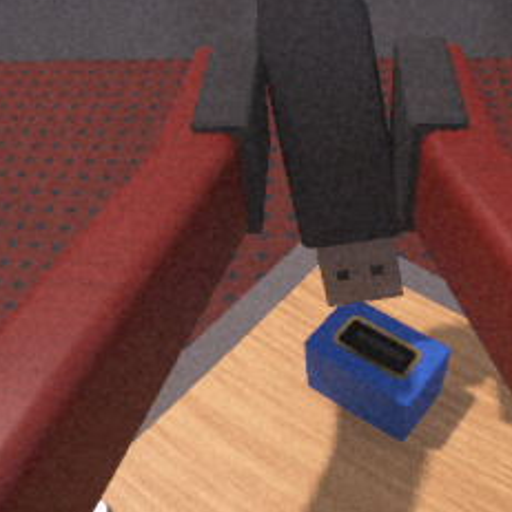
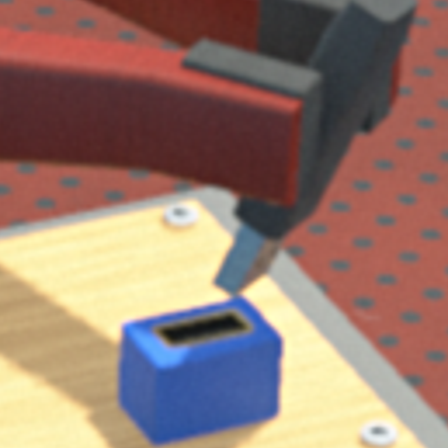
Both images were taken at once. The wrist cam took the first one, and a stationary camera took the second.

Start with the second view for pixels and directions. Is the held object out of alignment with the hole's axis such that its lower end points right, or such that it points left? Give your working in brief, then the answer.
Lower end at [238, 279]
30 mm back along its center line: [324, 116]
If it were straight, that would be at [248, 100]
The difference has a component of 76.7 px right
At about 7.02 px/mm, that's 76.7 / 7.02 = 10.9 mm
Its rear end leans asin(10.9 / 30) = 21° that way, so its lower end points left
Answer: Left

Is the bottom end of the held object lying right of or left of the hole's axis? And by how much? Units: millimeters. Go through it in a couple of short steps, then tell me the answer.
Lower end at [238, 279], hole at [202, 329]
Gap along the axis ≈ 8.9 mm
Pushed straight in, it lands at [235, 331]
Its miss has a component of 32.6 px right
Scale that way ≈ 6.81 px/mm
Offset = 32.6 / 6.81 = 4.8 mm
Answer: 4.8 mm right

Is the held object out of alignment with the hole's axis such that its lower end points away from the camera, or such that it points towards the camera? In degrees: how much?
1 degree towards

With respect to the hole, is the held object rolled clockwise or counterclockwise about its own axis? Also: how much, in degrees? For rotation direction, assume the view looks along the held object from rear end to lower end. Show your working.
Across its lower end, its midline runs from [225, 271] to [250, 288]
Matched to the hole, that would run from [232, 270] to [244, 289]
So it's rolled about 37° counterclockwise
Answer: 37 degrees counterclockwise

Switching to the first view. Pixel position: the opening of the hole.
[377, 346]

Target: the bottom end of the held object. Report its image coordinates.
[365, 294]

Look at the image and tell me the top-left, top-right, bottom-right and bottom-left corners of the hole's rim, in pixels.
[355, 318], [418, 353], [401, 376], [336, 338]

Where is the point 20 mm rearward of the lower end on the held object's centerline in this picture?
[344, 184]

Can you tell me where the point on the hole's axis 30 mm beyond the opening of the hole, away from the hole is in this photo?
[386, 225]

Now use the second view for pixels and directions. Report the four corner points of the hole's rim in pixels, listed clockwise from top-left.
[155, 329], [233, 312], [249, 329], [171, 347]

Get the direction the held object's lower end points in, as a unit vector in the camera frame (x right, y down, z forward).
[-0.45, 0.78, 0.44]

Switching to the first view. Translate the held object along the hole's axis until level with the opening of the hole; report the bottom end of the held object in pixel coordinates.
[364, 325]

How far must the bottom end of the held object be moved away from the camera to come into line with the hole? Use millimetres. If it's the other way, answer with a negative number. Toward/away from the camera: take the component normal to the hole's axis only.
-4.1

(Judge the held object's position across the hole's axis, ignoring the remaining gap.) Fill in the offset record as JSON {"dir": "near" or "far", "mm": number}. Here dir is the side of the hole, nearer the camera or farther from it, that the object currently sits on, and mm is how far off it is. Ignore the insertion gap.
{"dir": "far", "mm": 4.1}

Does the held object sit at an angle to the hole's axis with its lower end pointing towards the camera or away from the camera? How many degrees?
18 degrees towards
